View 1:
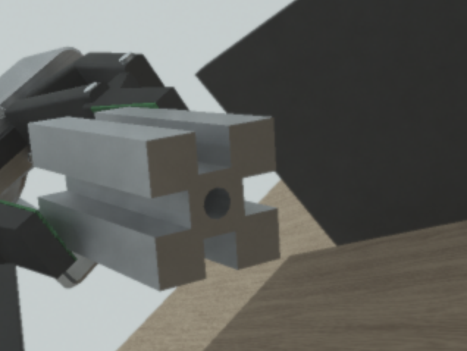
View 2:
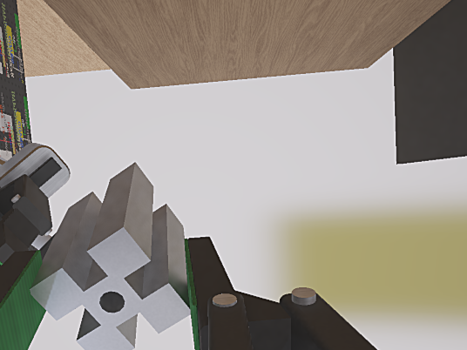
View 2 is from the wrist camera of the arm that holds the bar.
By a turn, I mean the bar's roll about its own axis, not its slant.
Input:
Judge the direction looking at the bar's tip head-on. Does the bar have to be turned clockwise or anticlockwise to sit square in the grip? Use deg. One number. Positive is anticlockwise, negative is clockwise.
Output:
30
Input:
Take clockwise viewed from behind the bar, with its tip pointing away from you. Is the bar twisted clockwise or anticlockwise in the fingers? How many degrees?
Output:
30° anticlockwise
